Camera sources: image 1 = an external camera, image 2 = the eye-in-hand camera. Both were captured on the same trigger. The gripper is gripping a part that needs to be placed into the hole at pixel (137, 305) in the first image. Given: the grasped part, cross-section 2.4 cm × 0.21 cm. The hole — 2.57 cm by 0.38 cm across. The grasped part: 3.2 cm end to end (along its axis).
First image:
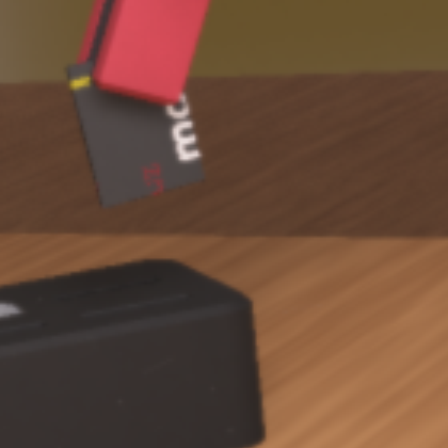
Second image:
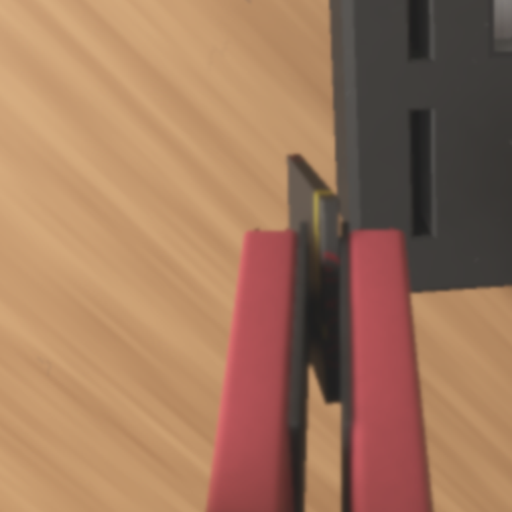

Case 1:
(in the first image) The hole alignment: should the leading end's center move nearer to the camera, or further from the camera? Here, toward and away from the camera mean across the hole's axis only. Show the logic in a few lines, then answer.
The first image: leading end at [153, 194], hole at [137, 305]
The second image: leading end at [295, 230], hole at [422, 175]
Let g be the gap along the axis, d the offset away from the first image's camera, and s the offset to the right in the first image
s ≈ 6.3 mm
In the first image it looks 23.9 mm out along the axis: 0.97 g + 0.24 d = 23.9
In the second image it looks -21.1 mm across the axis (right is positive): 0.65 d - 0.76 s = -21.1
Solving: g = 30.8 mm, d = -25.1 mm
Answer: further
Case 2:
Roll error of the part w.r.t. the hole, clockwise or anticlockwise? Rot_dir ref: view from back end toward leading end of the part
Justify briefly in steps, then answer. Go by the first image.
Across its leading end, its midline runs from [102, 208] to [203, 179]
Matched to the hole, that would run from [102, 209] to [203, 179]
So it's rolled about 2° clockwise
Answer: clockwise
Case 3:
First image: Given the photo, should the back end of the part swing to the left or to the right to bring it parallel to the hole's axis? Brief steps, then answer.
Leading end at [153, 194]
20 mm back along its center line: [131, 106]
If it were straight, that would be at [143, 104]
The difference has a component of 12.4 px to the left
At about 4.6 px/mm, that's 12.4 / 4.6 = 2.7 mm
Its back end leans asin(2.7 / 20) = 8° that way, so its leading end points to the right
Answer: right
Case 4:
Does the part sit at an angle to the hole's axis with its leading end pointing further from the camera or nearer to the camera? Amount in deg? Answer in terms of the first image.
4° nearer
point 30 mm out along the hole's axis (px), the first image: [123, 179]
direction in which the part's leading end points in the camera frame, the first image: [0.25, 0.96, 0.11]
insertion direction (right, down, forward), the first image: [0.12, 0.98, 0.18]
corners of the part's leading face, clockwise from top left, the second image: [286, 154], [300, 153], [303, 305], [290, 307]
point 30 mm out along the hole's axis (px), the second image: [459, 231]
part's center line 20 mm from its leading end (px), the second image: [315, 271]
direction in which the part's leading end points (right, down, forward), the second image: [-0.18, -0.09, 0.98]
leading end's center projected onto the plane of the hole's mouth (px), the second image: [290, 171]
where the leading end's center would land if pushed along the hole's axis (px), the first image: [168, 330]
